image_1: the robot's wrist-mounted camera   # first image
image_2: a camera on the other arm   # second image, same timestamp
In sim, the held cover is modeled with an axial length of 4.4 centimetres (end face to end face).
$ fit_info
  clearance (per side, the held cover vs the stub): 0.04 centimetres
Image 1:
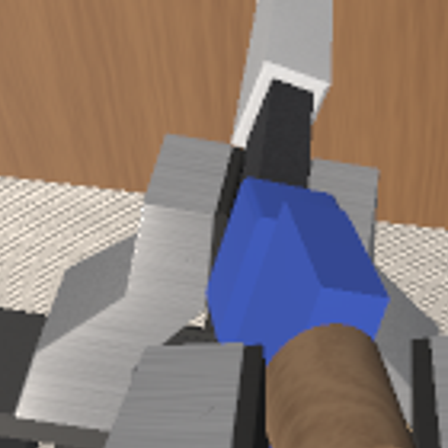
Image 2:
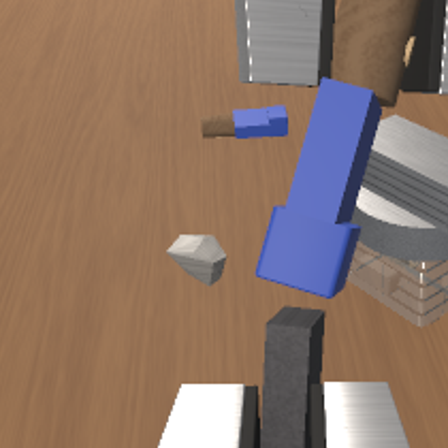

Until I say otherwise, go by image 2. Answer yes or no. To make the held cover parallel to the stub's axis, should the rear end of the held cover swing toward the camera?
yes

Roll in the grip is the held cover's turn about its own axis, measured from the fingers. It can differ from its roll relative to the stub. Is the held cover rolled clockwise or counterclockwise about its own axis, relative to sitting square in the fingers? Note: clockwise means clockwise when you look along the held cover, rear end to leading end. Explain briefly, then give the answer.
Across its leading end, its midline runs from (264, 271) to (338, 294)
Square in the fingers, that would run from (264, 273) to (337, 292)
So it's rolled about 21° clockwise
Final answer: clockwise

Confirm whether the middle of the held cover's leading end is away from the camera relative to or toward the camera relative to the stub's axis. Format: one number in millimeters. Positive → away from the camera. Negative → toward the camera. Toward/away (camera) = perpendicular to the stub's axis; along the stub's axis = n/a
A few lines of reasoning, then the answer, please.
Image 2: leading end at (301, 283), stub at (296, 316)
Image 1: leading end at (269, 244), stub at (266, 234)
Let g be the gap along the axis, d the offset away from image 2's camera, and s the offset to the right in image 2
s ≈ 0.4 mm
In image 2 it looks 4.7 mm out along the axis: 0.97 g + 0.26 d = 4.7
In image 1 it looks 1.1 mm out along the axis: 0.53 g - 0.84 d + 0.04 s = 1.1
Solving: g = 4.4 mm, d = 1.5 mm
Final answer: 1.5

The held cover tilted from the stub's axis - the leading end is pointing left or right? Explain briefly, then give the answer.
Leading end at (301, 283)
30 mm back along its center line: (360, 75)
If it were straight, that would be at (313, 65)
The difference has a component of 48.4 px right
At about 7.32 px/mm, that's 48.4 / 7.32 = 6.6 mm
Its rear end leans asin(6.6 / 30) = 13° that way, so its leading end points left
Final answer: left

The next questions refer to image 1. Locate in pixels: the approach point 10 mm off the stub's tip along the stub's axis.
(261, 283)

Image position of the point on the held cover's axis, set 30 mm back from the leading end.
(328, 403)

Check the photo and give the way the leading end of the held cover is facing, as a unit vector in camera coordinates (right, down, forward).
[-0.30, -0.35, 0.89]

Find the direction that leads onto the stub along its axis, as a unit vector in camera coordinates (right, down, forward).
[-0.06, -0.41, 0.91]

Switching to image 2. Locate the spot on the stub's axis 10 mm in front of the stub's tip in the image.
(300, 245)

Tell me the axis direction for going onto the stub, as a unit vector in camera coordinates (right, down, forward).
[-0.06, 0.99, 0.13]

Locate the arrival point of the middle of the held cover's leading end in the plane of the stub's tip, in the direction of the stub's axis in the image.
(299, 314)

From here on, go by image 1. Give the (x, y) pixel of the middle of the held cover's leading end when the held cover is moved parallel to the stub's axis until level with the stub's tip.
(272, 223)
